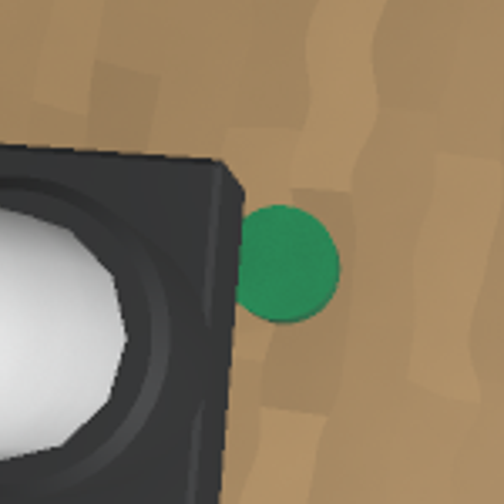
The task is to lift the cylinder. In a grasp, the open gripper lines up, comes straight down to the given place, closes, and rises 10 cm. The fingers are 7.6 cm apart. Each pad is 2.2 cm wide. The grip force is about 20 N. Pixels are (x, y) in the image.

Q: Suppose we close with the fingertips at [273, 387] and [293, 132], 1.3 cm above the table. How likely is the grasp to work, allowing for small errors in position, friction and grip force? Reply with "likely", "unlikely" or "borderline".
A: likely
